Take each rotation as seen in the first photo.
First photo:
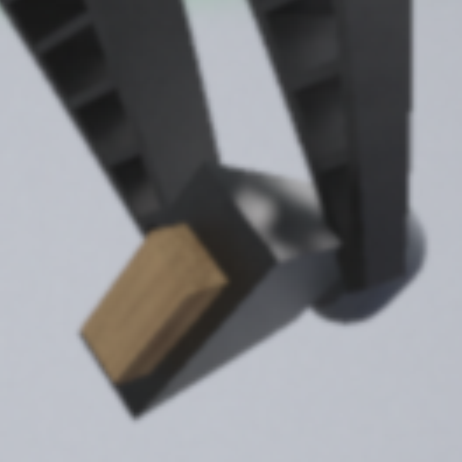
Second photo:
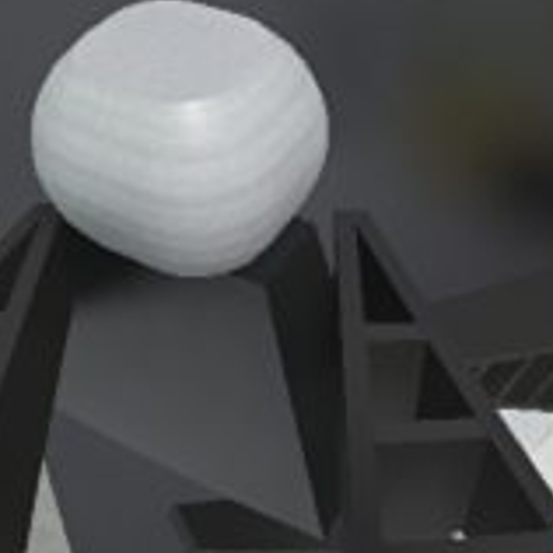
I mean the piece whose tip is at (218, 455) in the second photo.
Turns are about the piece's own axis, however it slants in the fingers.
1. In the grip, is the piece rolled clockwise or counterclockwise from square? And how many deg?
counterclockwise, 28.1 degrees
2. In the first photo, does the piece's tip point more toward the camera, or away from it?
toward
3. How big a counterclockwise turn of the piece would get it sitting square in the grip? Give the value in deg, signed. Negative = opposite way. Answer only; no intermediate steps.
-28.1
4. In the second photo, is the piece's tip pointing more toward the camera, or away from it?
away
